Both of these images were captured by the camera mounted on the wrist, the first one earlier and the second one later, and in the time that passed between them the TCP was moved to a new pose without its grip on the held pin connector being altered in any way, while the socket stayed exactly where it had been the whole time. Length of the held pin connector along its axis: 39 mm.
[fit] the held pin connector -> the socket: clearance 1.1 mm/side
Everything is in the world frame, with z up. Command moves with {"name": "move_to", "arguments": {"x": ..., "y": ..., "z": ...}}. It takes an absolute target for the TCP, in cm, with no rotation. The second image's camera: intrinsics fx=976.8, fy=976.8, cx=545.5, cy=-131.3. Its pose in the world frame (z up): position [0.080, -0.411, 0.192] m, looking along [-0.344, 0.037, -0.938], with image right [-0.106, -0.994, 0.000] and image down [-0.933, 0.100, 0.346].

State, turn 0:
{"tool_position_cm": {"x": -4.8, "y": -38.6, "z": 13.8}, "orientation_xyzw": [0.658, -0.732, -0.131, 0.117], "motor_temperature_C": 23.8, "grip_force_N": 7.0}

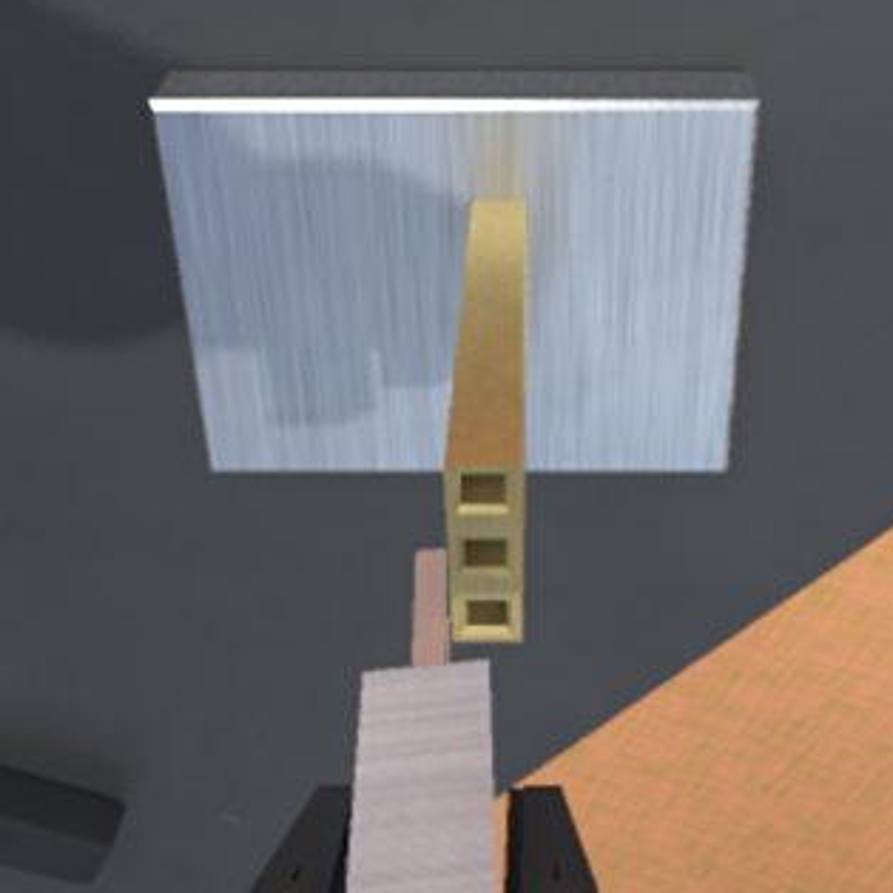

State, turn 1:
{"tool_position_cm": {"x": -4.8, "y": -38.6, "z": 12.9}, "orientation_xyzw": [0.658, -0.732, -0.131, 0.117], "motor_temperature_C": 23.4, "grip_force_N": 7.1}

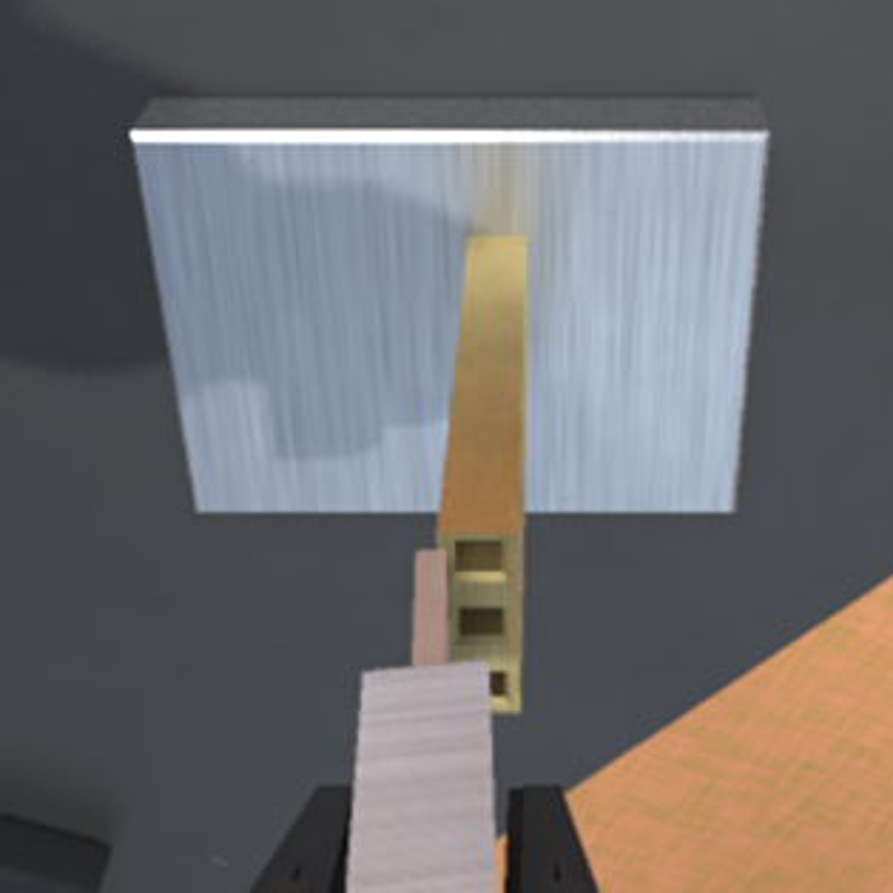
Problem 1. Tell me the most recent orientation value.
[0.658, -0.732, -0.131, 0.117]

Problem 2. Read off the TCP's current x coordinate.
-4.8

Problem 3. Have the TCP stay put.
{"name": "move_to", "arguments": {"x": -4.8, "y": -38.6, "z": 12.9}}
